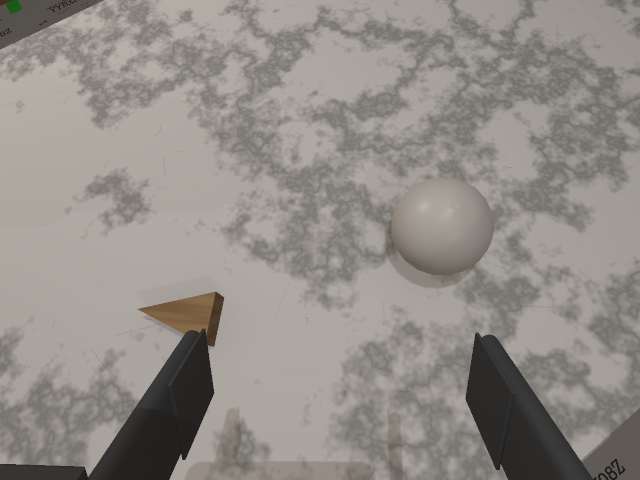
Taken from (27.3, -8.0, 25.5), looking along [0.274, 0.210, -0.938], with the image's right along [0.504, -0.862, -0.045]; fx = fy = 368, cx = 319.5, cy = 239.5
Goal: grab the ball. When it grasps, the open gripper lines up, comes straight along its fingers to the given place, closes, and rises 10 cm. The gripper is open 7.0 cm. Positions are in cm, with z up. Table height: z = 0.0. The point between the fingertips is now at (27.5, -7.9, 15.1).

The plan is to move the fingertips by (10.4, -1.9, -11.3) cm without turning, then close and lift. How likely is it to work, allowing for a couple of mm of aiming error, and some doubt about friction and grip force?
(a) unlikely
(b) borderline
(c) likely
c

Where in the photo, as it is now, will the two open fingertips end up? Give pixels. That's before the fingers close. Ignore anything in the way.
(389, 232) and (503, 232)

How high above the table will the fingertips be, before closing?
3.8 cm
